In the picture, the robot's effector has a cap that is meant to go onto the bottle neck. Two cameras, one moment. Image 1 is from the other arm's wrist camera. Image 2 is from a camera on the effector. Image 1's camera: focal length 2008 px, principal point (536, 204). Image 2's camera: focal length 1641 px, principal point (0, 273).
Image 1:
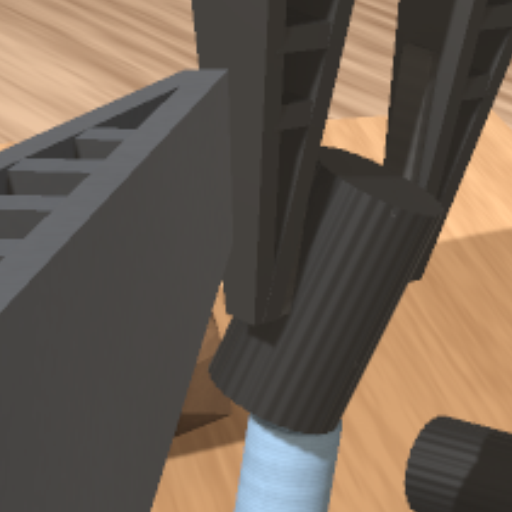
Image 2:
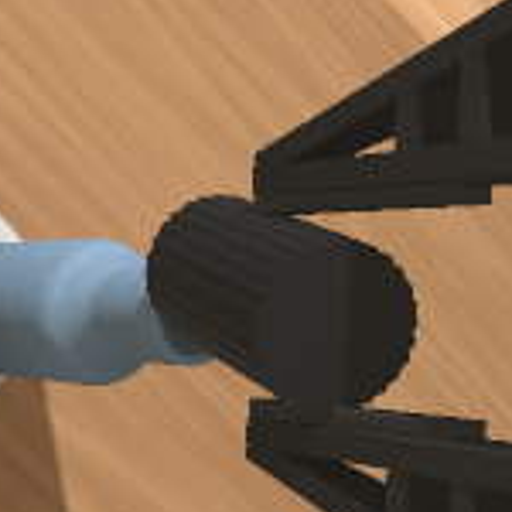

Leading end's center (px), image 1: (273, 396)
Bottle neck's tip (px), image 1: (296, 416)
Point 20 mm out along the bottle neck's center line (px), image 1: (321, 263)
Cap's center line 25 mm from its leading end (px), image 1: (362, 214)
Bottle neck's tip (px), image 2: (195, 316)
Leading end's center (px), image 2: (216, 269)
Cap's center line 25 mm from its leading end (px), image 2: (316, 318)
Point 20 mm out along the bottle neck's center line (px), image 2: (306, 320)
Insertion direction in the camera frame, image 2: [-0.46, 0.00, 0.89]
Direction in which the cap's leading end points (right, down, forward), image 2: [-0.26, -0.19, 0.95]
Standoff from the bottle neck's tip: 3.9 mm
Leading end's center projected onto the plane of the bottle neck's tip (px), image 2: (196, 269)
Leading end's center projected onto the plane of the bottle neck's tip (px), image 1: (268, 426)
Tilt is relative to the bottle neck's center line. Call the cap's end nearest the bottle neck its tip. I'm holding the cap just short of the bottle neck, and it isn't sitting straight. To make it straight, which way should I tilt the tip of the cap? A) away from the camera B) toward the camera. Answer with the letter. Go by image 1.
A
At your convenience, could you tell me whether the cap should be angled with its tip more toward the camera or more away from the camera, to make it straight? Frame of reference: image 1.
Away
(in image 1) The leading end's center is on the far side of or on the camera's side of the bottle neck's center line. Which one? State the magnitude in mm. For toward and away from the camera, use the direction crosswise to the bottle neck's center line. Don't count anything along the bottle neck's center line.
Camera's side, 4.2 mm
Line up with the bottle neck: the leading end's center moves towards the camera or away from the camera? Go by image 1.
Away
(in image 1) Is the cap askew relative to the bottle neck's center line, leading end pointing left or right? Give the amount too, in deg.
Left, 16°
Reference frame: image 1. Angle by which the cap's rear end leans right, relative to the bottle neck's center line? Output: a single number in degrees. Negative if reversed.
+16
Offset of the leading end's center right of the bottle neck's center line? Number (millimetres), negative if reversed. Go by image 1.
-3.2
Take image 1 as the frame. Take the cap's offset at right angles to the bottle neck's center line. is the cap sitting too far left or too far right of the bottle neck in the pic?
too far left
